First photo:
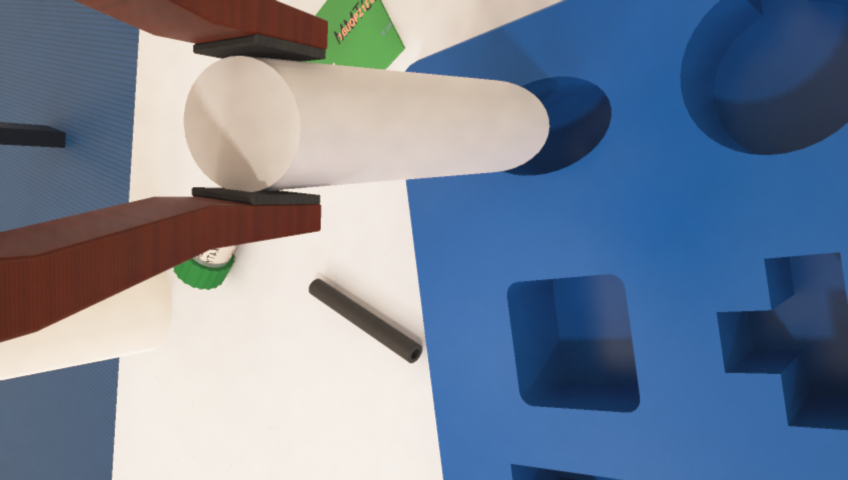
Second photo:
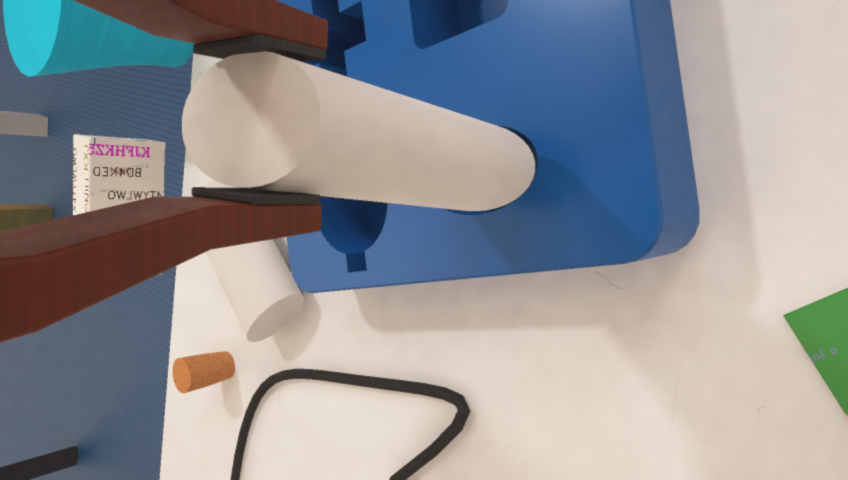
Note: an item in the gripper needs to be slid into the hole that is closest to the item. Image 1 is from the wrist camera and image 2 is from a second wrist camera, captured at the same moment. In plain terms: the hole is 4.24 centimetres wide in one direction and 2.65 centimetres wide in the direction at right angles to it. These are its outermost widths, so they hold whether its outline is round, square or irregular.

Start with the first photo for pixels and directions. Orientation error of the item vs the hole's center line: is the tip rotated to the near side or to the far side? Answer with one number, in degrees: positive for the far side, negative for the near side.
-2

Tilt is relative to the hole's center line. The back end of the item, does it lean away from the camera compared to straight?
Yes

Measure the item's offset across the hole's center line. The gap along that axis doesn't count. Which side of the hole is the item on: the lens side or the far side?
the far side

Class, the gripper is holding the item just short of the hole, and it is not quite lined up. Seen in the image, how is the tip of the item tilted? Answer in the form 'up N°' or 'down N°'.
up 5°

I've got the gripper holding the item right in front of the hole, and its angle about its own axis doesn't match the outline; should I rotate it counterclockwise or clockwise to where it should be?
Rotate it 14° counterclockwise.

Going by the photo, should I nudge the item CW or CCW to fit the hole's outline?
Nudge it 14° CCW.
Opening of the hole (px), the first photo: (540, 127)
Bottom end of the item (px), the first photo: (484, 126)
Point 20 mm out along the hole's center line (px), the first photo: (500, 120)
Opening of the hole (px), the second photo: (477, 171)
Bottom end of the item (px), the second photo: (469, 166)
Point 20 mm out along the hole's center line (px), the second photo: (436, 169)
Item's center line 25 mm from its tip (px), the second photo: (414, 155)
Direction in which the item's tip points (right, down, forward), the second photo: [0.61, 0.02, 0.80]
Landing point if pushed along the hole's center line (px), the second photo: (500, 168)
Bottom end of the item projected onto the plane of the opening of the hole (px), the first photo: (514, 131)
